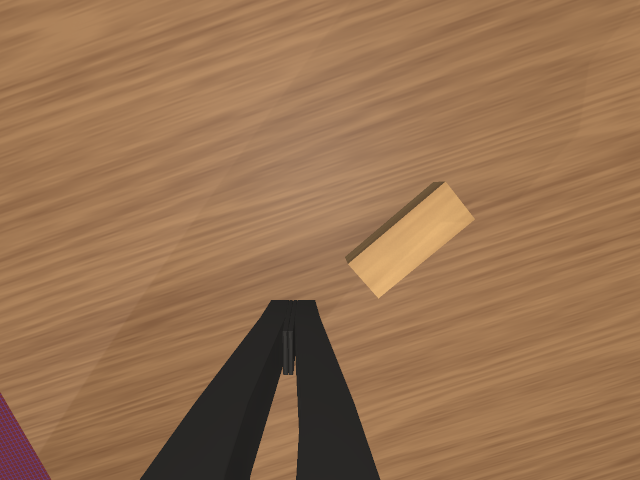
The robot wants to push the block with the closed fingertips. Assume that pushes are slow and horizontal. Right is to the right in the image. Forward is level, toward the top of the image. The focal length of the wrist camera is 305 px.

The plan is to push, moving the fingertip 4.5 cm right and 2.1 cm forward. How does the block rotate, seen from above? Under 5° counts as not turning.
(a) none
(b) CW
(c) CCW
c
